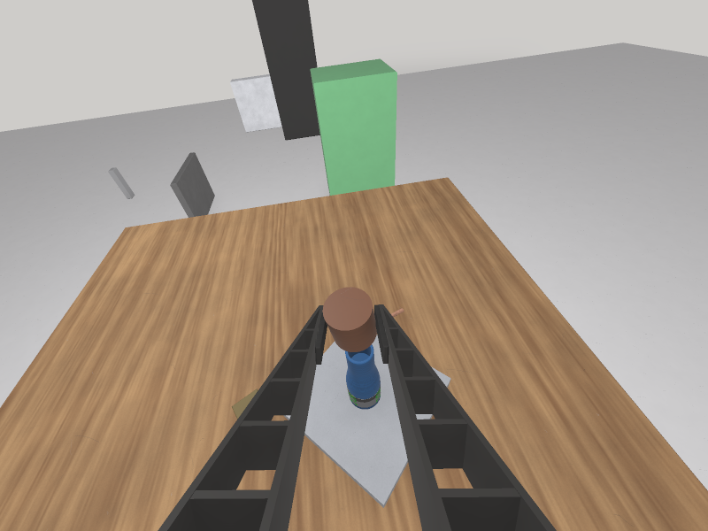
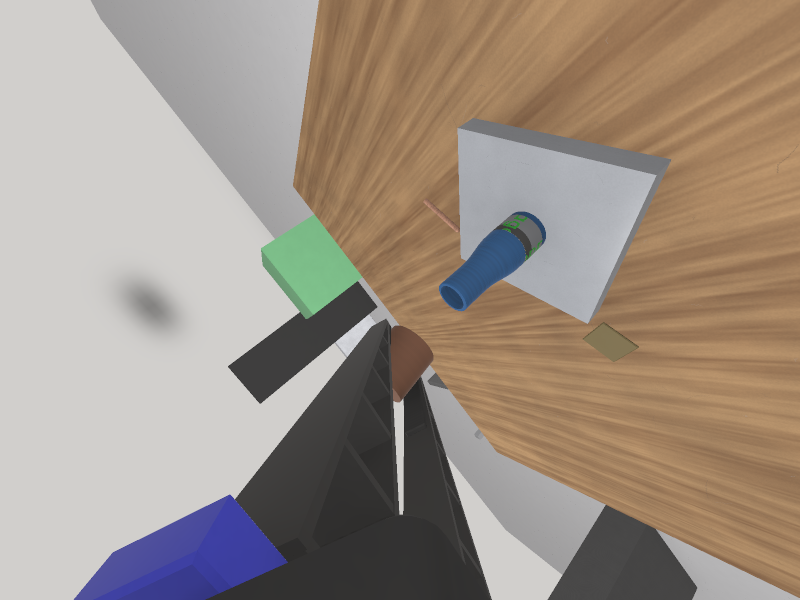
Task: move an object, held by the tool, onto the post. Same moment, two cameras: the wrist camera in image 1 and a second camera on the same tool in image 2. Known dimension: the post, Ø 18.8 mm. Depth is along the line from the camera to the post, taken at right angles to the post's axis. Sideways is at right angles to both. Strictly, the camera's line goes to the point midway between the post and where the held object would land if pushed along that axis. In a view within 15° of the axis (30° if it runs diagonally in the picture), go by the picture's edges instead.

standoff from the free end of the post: 35.7 mm
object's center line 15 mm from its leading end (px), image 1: [350, 317]
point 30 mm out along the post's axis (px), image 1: [356, 323]
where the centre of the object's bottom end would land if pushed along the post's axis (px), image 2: [462, 298]
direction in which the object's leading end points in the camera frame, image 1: [0.17, 0.63, 0.76]
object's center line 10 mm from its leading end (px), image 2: [399, 359]
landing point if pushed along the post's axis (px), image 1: [359, 362]
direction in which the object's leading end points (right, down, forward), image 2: [0.63, -0.66, 0.41]

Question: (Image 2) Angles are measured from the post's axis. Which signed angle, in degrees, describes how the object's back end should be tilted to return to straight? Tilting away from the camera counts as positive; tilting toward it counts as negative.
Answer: +4°

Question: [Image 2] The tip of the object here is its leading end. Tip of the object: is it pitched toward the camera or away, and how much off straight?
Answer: Away, 4°
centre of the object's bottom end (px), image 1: [354, 331]
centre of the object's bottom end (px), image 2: [412, 343]
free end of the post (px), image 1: [359, 350]
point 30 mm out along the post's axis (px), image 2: [412, 333]

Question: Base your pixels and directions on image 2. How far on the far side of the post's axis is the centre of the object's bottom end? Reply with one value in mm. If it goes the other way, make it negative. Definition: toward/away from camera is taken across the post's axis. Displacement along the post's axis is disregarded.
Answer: -7.8
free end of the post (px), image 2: [451, 297]

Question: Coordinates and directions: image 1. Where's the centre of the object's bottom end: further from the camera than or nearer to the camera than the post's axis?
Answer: nearer

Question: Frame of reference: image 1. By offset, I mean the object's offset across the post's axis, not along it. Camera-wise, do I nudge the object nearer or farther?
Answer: farther
